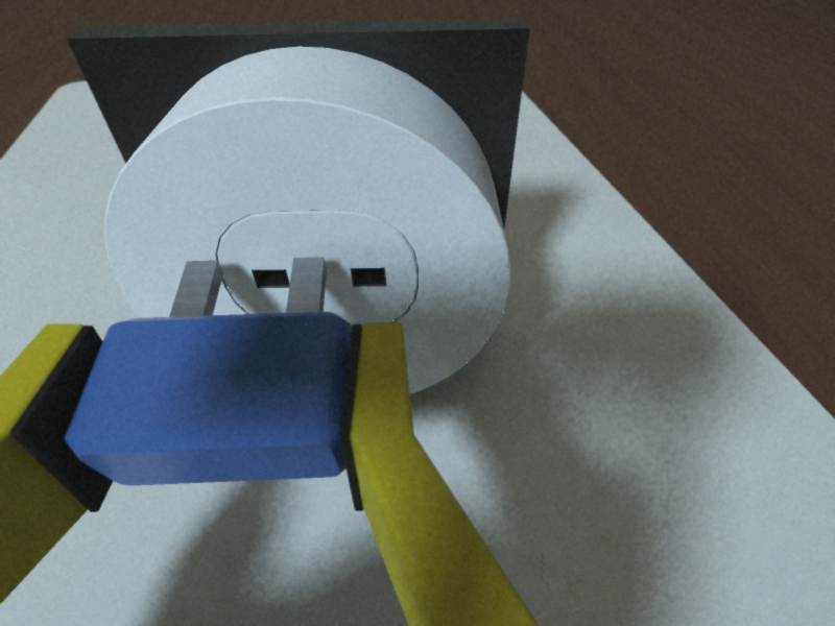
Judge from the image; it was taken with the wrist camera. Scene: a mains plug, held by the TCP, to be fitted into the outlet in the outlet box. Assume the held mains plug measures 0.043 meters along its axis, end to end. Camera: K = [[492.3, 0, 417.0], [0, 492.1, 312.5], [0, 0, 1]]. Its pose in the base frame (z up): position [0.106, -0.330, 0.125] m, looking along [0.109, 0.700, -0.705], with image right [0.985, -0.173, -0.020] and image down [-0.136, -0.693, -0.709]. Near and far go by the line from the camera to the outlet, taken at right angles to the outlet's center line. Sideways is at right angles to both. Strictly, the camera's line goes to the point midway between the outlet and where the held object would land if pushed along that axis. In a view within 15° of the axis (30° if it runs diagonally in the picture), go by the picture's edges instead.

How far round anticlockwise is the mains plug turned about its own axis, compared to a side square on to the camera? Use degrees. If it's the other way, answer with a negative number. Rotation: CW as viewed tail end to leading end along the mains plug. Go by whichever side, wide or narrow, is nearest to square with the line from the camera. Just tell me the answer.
+22
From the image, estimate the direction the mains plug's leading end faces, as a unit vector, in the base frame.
[0.13, 0.98, 0.16]
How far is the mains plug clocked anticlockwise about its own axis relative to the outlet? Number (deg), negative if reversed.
-1
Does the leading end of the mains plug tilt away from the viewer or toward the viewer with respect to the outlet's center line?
toward
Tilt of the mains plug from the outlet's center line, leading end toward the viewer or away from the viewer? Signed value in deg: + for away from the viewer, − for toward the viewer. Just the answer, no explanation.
-8
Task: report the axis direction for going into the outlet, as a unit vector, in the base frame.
[0.17, 0.99, 0.00]
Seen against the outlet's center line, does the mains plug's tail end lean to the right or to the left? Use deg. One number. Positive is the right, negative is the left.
+5
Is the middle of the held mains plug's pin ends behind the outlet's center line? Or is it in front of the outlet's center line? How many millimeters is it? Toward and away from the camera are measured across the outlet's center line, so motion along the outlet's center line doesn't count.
in front, 2.0 mm
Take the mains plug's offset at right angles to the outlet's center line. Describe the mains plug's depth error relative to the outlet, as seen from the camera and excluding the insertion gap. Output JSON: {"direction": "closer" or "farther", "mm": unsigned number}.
{"direction": "closer", "mm": 2.0}
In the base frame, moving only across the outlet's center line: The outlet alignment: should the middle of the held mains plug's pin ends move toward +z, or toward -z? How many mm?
-z, 7.0 mm
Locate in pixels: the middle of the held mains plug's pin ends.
(258, 263)
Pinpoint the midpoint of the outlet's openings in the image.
(320, 278)
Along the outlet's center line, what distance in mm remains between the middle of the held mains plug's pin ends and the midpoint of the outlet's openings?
3.2 mm
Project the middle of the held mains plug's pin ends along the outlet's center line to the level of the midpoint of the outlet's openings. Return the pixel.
(261, 254)
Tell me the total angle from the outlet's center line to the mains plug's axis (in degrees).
9 deg
